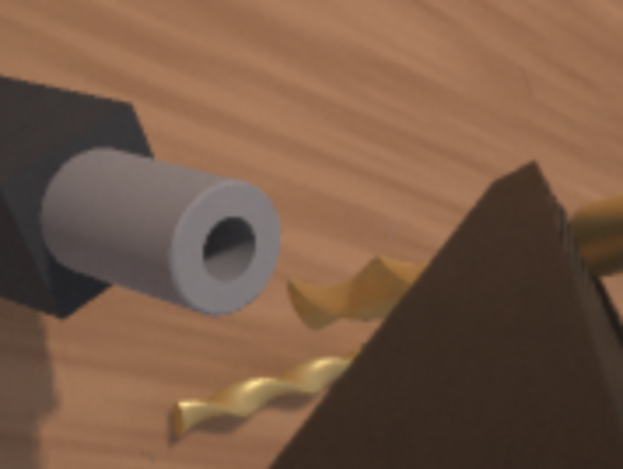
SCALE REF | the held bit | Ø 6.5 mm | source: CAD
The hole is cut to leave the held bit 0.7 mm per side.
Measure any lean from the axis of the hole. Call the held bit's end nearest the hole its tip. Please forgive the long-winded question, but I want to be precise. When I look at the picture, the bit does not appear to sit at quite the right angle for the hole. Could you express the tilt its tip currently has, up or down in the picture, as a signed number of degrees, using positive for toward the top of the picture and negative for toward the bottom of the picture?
-16°
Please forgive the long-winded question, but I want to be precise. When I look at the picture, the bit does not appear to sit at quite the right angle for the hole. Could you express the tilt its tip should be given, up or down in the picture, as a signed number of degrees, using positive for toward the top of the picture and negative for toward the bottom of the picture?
+16°
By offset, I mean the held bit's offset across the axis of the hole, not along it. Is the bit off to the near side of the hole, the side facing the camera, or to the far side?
near
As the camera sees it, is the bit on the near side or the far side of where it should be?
the near side
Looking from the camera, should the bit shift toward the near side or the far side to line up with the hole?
Far side
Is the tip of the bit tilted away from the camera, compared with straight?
Yes
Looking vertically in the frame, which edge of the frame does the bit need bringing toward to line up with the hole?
The top edge
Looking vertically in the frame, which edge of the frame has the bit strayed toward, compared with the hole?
The bottom edge
